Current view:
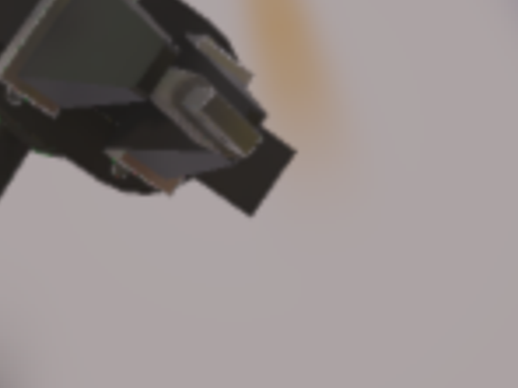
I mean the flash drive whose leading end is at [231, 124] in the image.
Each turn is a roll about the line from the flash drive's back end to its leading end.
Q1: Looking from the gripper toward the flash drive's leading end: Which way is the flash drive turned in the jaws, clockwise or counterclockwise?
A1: Counterclockwise
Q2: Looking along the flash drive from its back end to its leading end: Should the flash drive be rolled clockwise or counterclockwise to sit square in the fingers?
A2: Clockwise
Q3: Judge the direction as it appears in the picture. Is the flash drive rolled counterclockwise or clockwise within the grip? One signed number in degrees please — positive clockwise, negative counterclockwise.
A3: 8.4
